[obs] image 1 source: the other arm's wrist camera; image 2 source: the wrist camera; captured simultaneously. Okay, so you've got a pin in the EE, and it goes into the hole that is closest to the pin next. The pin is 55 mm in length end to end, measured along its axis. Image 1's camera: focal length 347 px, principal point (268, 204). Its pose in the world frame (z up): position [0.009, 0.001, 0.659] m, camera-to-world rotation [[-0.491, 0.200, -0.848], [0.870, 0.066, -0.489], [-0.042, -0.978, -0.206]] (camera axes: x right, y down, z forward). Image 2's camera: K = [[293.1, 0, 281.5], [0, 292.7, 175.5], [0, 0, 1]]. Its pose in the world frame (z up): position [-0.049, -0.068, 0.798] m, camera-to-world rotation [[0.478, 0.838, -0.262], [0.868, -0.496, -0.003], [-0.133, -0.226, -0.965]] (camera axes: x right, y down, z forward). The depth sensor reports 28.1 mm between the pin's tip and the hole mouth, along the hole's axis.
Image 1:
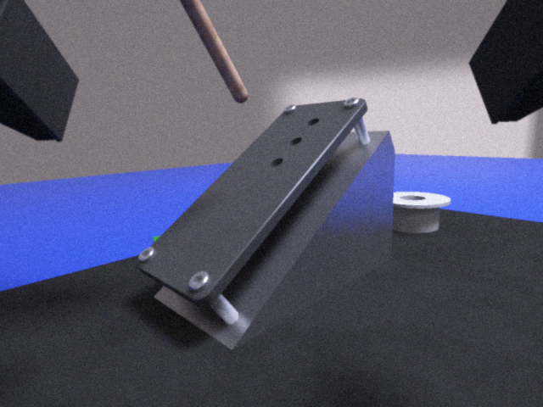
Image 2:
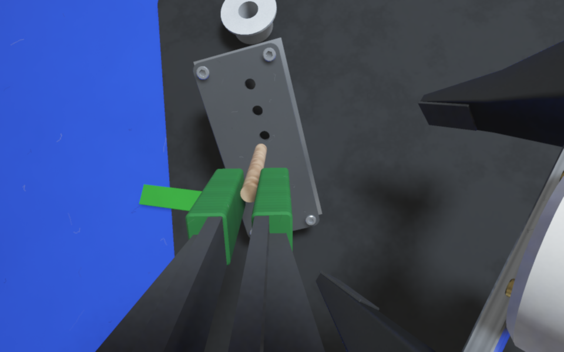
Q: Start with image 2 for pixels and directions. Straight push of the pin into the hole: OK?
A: Yes. It's lined up and straight, so guide it straight in.
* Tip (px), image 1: (244, 102)
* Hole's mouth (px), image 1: (276, 162)
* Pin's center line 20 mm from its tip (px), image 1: (215, 49)
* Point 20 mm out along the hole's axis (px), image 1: (254, 121)
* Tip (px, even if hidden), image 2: (261, 148)
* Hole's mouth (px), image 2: (264, 136)
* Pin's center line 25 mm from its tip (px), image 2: (257, 163)
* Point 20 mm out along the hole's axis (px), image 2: (262, 144)
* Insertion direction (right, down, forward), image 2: [0.00, -0.33, 0.94]
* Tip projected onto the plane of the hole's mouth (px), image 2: (264, 136)
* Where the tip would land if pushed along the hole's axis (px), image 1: (276, 162)
